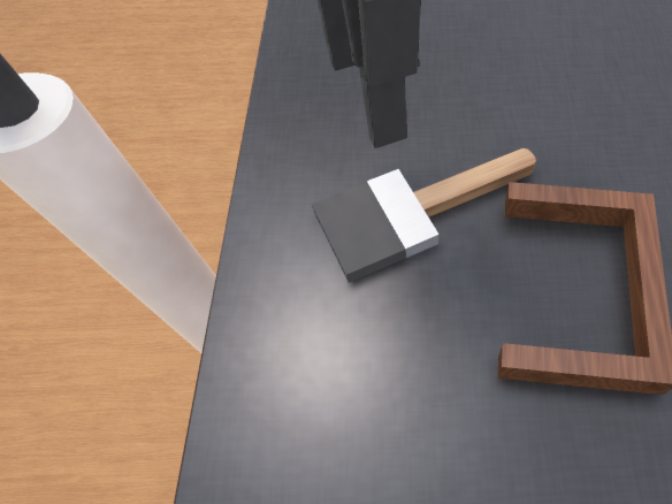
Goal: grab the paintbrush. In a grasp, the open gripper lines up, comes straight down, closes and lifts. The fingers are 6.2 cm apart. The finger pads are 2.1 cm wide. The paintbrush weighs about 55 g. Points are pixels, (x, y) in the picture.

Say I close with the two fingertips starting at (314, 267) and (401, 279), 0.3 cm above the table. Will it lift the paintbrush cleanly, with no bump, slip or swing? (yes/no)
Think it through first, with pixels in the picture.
Way in: clear.
The fingers overlap it by 0.9 cm from their tips.
They meet a corner or a slope.
That's too steep for friction to hold.
Answer: no
